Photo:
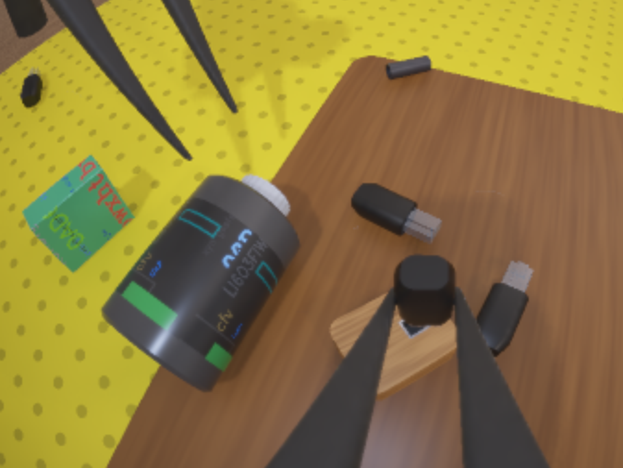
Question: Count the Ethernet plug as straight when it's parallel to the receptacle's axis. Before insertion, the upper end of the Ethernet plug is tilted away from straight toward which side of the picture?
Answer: Left

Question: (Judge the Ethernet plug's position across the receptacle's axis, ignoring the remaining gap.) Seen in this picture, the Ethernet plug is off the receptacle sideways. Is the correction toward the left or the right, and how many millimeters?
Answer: Toward the left, 3 mm

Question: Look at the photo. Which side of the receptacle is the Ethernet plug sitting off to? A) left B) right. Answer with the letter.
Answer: B

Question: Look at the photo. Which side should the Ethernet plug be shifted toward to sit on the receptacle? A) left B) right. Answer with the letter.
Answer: A

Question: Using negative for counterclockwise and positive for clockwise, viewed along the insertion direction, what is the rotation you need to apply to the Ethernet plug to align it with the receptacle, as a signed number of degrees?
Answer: -36°

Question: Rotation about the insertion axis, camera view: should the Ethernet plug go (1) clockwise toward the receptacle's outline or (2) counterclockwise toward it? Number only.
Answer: 2

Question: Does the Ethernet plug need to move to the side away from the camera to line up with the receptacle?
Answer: Yes

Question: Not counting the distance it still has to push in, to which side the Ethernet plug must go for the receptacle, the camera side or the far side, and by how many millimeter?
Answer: To the far side, 2 mm.

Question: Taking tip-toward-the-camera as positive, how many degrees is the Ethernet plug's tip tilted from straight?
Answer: -3 degrees

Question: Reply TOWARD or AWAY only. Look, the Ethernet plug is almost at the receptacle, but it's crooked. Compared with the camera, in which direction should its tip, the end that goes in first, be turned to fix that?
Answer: TOWARD

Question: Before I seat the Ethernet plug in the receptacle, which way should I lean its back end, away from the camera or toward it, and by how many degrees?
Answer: Away from the camera, by 3 degrees.
